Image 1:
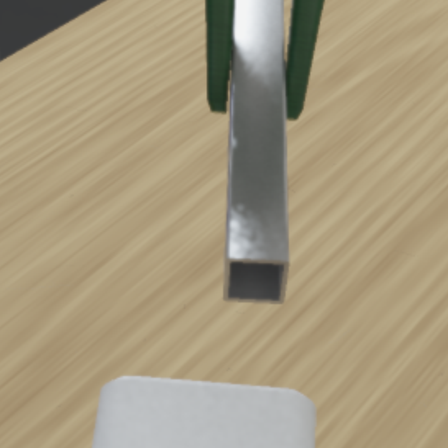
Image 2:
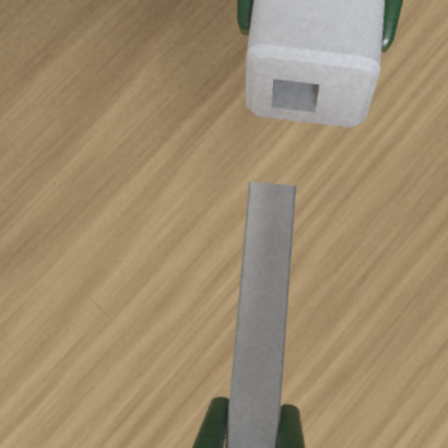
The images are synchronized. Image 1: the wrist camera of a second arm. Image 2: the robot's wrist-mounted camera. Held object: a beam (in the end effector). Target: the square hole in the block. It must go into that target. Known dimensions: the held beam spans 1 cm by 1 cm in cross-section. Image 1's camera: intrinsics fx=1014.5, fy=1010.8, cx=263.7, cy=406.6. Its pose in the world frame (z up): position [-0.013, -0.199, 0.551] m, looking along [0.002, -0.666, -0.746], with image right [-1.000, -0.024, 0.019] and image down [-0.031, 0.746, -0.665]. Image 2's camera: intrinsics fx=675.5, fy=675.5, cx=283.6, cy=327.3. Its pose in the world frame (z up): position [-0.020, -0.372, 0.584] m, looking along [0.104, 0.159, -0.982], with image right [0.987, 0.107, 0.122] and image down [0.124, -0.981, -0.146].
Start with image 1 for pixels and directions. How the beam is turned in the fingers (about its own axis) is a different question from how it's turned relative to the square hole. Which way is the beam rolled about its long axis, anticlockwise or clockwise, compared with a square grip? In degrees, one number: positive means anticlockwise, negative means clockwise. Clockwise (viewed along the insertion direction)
-1
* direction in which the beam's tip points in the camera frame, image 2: [0.07, -0.97, 0.24]
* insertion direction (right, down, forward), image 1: [-0.04, 0.83, -0.55]
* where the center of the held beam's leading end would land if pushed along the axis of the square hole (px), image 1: (247, 424)
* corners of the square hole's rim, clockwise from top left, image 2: (273, 78), (320, 84), (315, 112), (271, 107)
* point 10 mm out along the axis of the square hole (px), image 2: (290, 133)
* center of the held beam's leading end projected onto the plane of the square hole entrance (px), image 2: (283, 88)

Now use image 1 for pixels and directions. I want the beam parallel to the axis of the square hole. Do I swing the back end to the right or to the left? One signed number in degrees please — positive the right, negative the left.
2

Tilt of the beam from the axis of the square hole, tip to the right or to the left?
right

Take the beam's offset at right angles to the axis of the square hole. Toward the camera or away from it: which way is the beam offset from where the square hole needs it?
Toward
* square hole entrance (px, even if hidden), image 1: (227, 430)
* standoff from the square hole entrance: 26.9 mm
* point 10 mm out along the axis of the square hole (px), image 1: (231, 374)

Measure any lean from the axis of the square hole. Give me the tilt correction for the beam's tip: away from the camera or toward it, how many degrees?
Away from the camera, 3°

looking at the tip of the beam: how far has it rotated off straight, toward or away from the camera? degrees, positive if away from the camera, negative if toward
-3°
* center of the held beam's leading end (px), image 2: (271, 193)
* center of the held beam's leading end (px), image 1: (255, 281)
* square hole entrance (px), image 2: (294, 96)
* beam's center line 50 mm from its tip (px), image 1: (256, 88)

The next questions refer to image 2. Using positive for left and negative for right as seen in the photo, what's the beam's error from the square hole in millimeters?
+2.7 mm
